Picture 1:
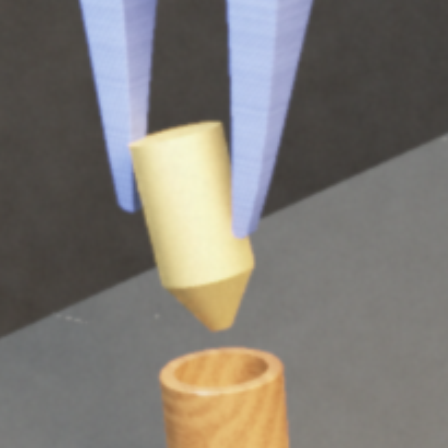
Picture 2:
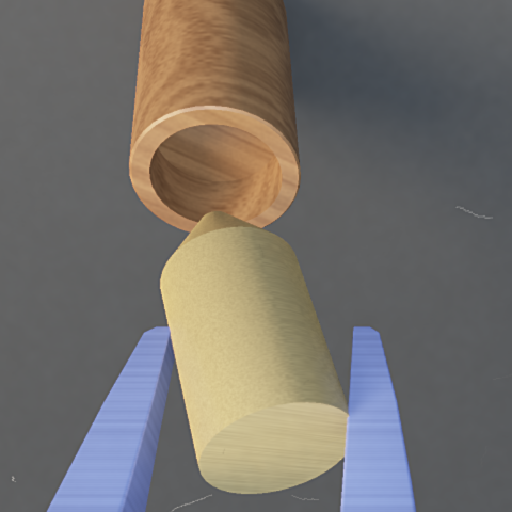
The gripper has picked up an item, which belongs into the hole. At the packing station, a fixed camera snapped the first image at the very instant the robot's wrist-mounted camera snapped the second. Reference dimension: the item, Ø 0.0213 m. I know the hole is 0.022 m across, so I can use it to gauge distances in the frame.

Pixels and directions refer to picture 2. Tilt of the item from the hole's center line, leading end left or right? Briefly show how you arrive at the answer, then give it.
Leading end at [215, 222]
30 mm back along its center line: [254, 363]
If it were straight, that would be at [215, 368]
The difference has a component of 39.4 px right
At about 7.12 px/mm, that's 39.4 / 7.12 = 5.5 mm
Its rear end leans asin(5.5 / 30) = 11° that way, so its leading end points left
Final answer: left
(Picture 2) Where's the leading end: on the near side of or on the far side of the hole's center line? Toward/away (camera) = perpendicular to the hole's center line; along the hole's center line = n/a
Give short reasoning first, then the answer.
Picture 2: leading end at [215, 222], hole at [216, 177]
Picture 1: leading end at [220, 327], hole at [221, 369]
Let g be the gap along the axis, d the offset away from picture 2's camera, and s the offset to the right in picture 2
s ≈ -0.2 mm
In picture 2 it looks 7.2 mm out along the axis: 0.65 g + 0.76 d = 7.2
In picture 1 it looks 9.6 mm out along the axis: 0.94 g + 0.25 d + 0.25 s = 9.6
Solving: g = 10.0 mm, d = 0.9 mm
Final answer: far side
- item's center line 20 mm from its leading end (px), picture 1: [200, 243]
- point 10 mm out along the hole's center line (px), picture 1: [217, 328]
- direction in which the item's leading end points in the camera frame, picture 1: [0.24, 0.95, 0.22]
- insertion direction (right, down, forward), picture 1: [0.09, 0.94, 0.34]
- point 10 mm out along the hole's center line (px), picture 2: [216, 218]
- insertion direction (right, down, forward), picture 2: [-0.14, -0.79, 0.59]
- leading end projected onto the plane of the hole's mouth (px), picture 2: [215, 181]
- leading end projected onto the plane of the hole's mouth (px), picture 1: [224, 368]
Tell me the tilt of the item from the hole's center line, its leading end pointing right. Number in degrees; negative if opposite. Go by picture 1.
8
